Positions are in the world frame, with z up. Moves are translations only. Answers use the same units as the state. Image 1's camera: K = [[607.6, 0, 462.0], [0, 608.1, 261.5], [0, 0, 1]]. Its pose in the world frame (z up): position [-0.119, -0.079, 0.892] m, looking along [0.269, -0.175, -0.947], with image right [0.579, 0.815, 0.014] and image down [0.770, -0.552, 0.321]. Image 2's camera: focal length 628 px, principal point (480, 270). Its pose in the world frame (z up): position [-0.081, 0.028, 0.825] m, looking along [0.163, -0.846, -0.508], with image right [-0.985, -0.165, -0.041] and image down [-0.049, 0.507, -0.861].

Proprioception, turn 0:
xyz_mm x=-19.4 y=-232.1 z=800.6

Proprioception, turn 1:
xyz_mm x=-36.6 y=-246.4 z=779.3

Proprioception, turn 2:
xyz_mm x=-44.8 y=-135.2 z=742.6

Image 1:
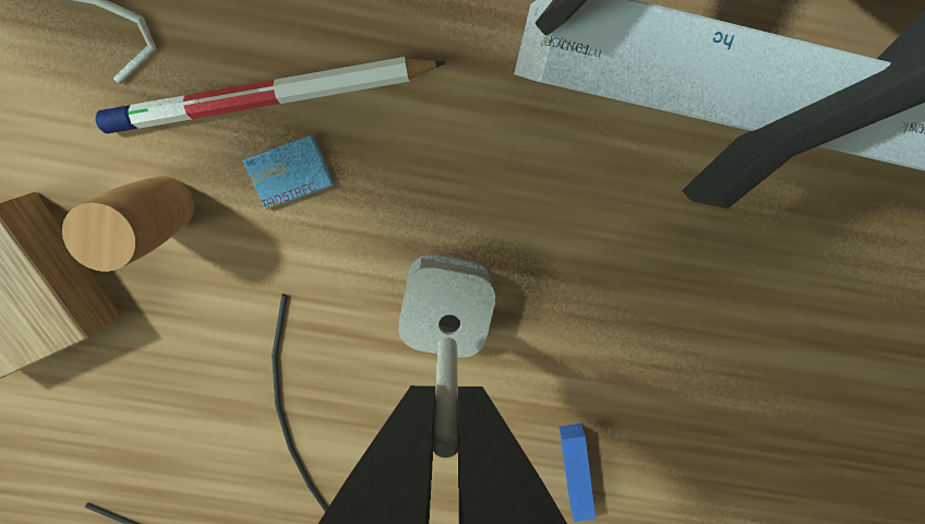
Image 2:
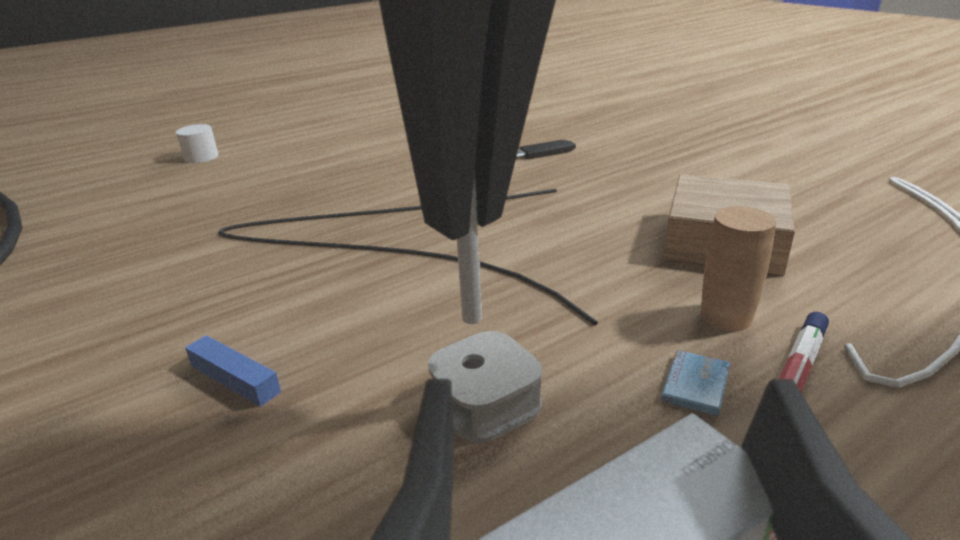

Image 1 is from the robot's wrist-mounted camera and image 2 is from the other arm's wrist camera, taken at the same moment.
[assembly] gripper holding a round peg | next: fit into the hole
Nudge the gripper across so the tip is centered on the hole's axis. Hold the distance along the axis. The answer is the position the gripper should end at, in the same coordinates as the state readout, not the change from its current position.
x=-44.3 y=-134.8 z=742.6
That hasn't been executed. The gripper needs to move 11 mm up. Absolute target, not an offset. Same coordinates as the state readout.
x=-44.8 y=-135.2 z=753.6
